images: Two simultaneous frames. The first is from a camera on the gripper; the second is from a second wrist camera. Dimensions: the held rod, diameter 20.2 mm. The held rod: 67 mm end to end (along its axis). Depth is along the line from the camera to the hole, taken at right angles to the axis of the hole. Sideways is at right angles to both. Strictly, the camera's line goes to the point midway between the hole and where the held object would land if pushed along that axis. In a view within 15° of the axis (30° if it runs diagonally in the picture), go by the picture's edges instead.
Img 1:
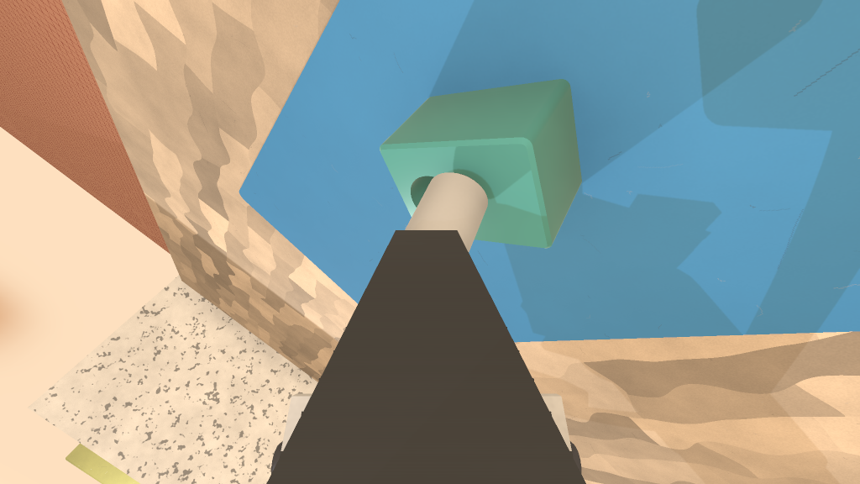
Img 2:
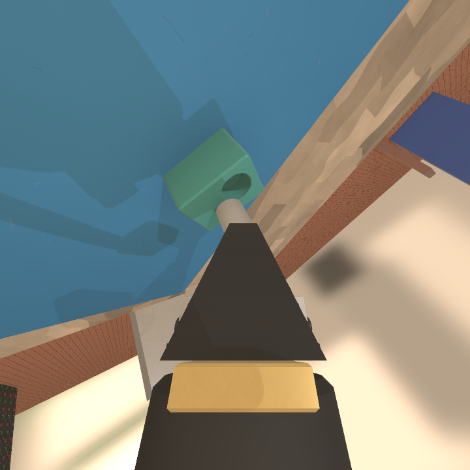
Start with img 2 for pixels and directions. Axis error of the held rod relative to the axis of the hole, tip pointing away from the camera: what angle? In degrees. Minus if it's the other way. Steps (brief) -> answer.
Tip at [228, 207]
10 mm back along its center line: [232, 217]
If it were straight, that would be at [234, 216]
The difference has a component of 0.8 px toward the camera
At about 0.77 px/mm, that's 0.8 / 0.77 = 1.0 mm
Its tail end leans asin(1.0 / 10) = 6° that way, so its tip points away from the camera
=> +6
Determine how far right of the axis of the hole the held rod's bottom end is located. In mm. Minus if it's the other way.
-13.2
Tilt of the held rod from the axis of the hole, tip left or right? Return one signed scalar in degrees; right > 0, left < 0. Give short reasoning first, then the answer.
Tip at [228, 207]
10 mm back along its center line: [232, 217]
If it were straight, that would be at [234, 216]
The difference has a component of 1.4 px left
At about 1.39 px/mm, that's 1.4 / 1.39 = 1.0 mm
Its tail end leans asin(1.0 / 10) = 6° that way, so its tip points right
=> +6
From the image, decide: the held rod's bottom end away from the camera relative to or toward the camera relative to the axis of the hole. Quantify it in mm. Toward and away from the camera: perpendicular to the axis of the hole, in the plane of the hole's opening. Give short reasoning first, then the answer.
Img 2: tip at [228, 207], hole at [236, 188]
Img 1: tip at [459, 191], hole at [438, 203]
Let g be the gap along the axis, d the offset away from img 2's camera, and s the offset to the right in img 2
s ≈ -13.2 mm
In img 2 it looks 7.2 mm out along the axis: 0.76 g + 0.64 d + 0.04 s = 7.2
In img 1 it looks -7.2 mm out along the axis: 0.78 g - 0.44 d + 0.44 s = -7.2
Solving: g = 3.0 mm, d = 8.5 mm
=> 8.5 mm away
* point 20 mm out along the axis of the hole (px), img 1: [410, 240]
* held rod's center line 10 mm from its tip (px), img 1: [449, 214]
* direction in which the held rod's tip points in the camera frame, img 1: [0.37, -0.78, 0.51]
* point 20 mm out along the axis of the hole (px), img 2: [251, 207]
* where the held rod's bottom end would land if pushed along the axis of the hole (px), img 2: [226, 204]
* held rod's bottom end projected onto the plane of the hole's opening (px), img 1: [464, 186]
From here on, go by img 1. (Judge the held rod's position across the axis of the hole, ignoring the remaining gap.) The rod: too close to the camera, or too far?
Too close
